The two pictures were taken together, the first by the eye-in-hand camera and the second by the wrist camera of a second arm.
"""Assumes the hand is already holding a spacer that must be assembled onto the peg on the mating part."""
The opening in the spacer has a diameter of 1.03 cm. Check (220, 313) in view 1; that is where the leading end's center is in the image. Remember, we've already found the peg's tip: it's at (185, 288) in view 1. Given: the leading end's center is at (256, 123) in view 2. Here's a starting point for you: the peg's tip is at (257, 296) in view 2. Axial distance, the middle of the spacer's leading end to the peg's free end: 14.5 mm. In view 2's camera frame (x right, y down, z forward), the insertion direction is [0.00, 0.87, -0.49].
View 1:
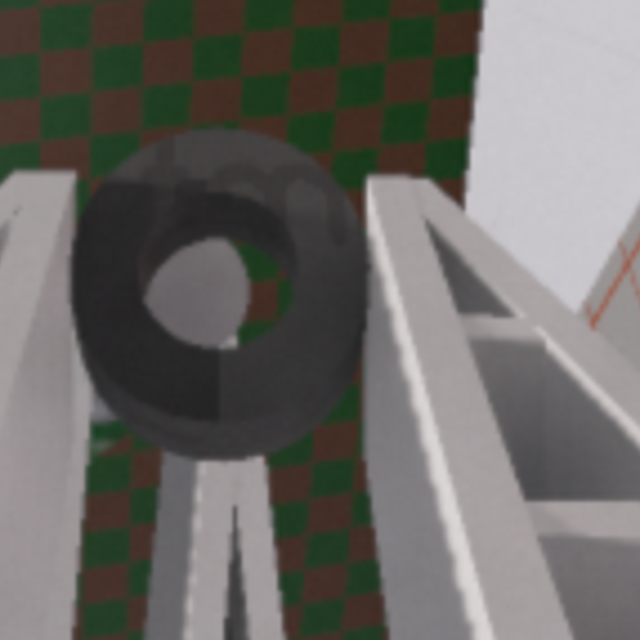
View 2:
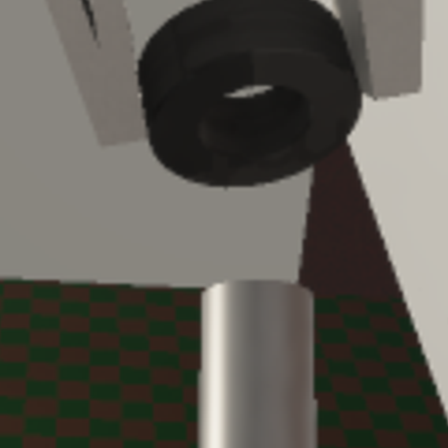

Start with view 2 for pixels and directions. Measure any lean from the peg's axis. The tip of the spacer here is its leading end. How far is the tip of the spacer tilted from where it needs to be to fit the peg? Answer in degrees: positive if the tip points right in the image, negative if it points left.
+11°
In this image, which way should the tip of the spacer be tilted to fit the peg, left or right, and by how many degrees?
Left, 11 degrees
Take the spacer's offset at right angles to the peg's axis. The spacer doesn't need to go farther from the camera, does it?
Yes, it does.
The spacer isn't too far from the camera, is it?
No, it isn't.
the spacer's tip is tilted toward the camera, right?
yes
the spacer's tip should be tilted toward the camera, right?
no
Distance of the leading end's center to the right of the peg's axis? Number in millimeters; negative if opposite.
0
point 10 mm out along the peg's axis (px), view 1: (209, 266)
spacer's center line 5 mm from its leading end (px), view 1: (219, 282)
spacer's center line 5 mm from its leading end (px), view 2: (246, 80)
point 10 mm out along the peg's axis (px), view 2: (257, 186)
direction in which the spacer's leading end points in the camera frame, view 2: [0.19, 0.71, -0.68]
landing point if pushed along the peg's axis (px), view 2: (256, 283)
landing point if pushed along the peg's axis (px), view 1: (184, 342)
